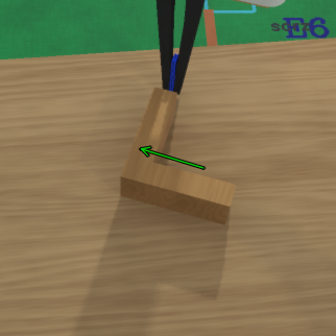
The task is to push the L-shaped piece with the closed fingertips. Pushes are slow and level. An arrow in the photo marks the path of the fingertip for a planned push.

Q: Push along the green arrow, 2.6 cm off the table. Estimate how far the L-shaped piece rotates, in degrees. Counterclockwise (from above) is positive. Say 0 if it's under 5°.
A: 0
